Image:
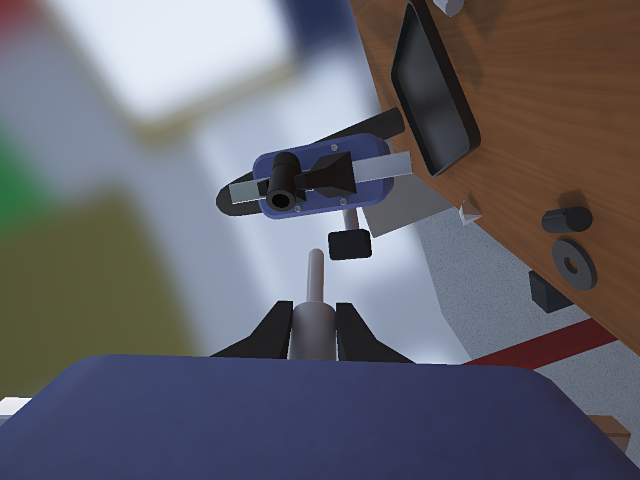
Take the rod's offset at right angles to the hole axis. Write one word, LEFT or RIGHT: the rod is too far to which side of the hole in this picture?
RIGHT

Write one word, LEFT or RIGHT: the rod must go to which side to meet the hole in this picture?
LEFT

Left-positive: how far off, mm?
-19.2 mm

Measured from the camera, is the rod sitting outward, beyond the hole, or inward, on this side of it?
Outward
